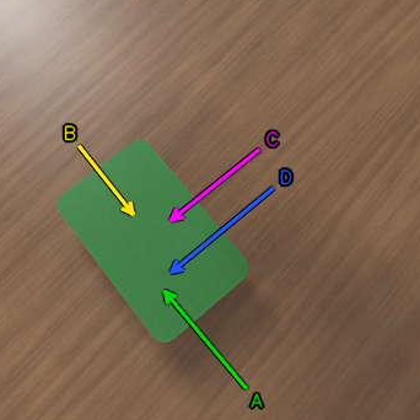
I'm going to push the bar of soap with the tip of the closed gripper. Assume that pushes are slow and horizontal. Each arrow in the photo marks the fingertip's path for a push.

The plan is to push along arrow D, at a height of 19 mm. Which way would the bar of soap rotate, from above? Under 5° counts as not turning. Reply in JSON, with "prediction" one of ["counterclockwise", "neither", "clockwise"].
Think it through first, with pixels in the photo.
The push goes from (272, 188) to (171, 271).
In the photo, it goes mostly left.
The center of mass is at (151, 237).
The push's line passes below the center of mass.
Pushing left, below the center of mass, turns it clockwise.
Answer: {"prediction": "clockwise"}
